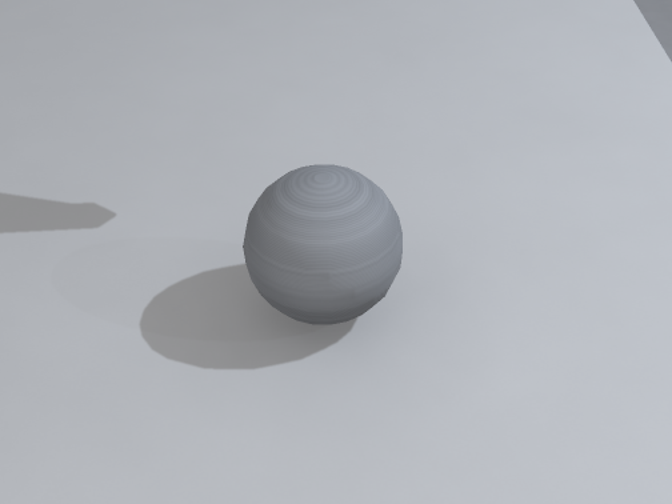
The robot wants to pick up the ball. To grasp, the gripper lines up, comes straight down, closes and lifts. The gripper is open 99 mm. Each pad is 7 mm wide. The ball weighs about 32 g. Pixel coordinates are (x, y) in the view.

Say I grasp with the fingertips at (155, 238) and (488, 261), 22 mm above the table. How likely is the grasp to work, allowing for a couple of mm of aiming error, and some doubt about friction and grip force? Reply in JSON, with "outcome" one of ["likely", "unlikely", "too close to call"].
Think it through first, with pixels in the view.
Way in: clear.
The fingers overlap it by 25 mm from their tips.
Width at the pads: 46 mm
Once gripped, the pads press on it head-on.
Weight: about 32 g
Center of mass: (323, 244), 1 mm horizontally from the middle of where it's gripped
The pads can hold that.
Answer: {"outcome": "likely"}
